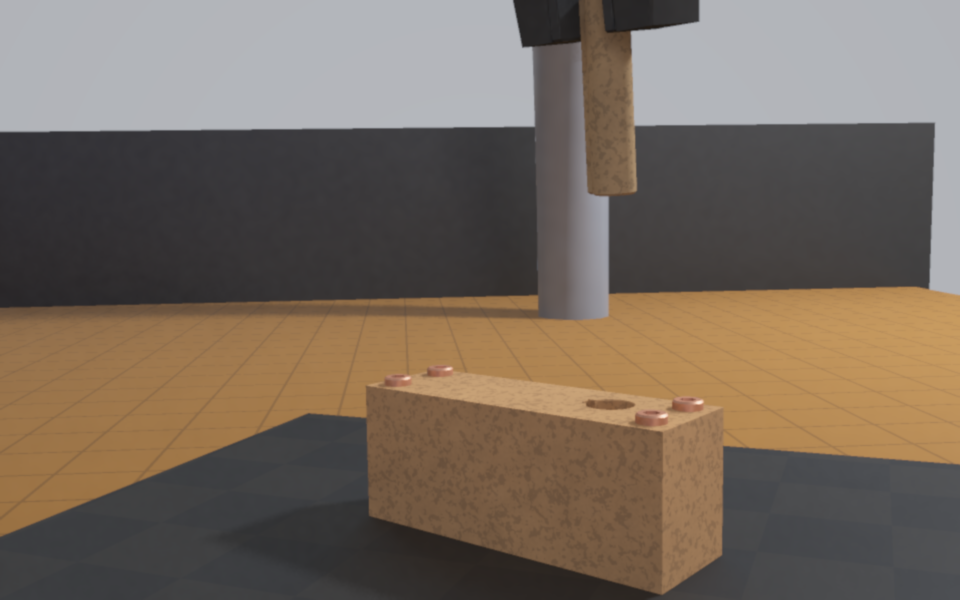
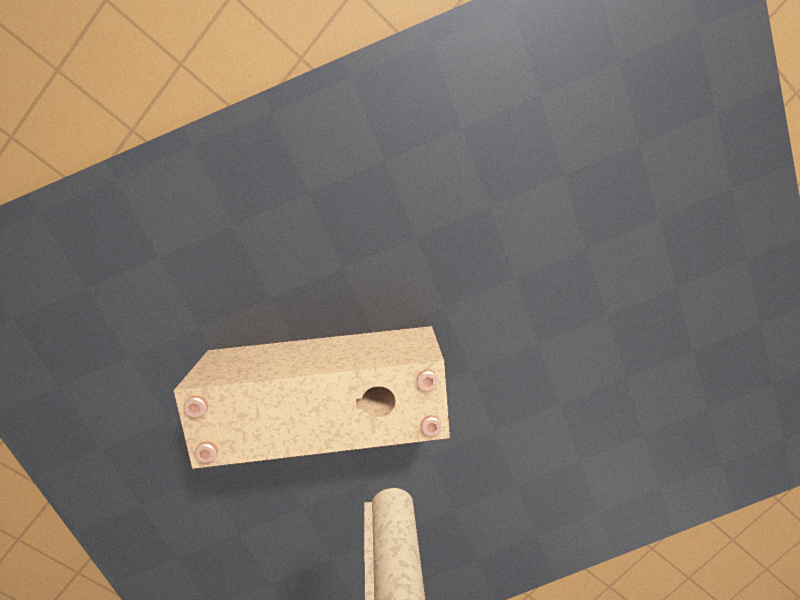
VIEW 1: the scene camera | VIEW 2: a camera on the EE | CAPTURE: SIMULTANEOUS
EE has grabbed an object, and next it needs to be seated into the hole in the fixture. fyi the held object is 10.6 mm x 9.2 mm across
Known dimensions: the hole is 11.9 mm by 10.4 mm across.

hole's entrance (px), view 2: (378, 402)
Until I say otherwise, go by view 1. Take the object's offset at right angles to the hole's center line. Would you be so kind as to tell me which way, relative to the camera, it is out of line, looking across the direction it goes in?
Toward the camera
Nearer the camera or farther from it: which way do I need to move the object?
Farther from it.
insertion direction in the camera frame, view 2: [-0.08, -0.27, 0.96]
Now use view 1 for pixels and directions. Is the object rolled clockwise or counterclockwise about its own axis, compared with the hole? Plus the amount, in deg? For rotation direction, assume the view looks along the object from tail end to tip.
clockwise, 4 degrees
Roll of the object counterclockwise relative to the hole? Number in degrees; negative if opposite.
-4
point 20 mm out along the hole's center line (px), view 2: (379, 436)
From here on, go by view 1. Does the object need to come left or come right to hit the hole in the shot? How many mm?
Left, 1.0 mm
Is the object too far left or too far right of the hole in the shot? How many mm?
Right, 1.0 mm
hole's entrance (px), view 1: (609, 404)
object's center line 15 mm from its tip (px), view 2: (396, 559)
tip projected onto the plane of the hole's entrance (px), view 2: (386, 407)
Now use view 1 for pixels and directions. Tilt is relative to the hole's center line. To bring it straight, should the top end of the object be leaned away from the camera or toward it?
Lean it 5 degrees away from the camera.
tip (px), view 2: (392, 503)
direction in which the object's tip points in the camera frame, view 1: [0.06, 0.98, 0.18]
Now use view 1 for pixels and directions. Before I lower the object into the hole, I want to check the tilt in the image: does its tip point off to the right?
Yes
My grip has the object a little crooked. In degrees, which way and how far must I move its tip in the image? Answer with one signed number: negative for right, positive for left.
2°
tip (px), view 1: (614, 194)
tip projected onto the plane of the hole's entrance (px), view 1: (614, 407)
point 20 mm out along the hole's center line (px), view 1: (609, 312)
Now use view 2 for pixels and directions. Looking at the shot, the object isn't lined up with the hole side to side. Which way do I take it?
Left
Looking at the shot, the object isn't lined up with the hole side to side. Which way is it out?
Right
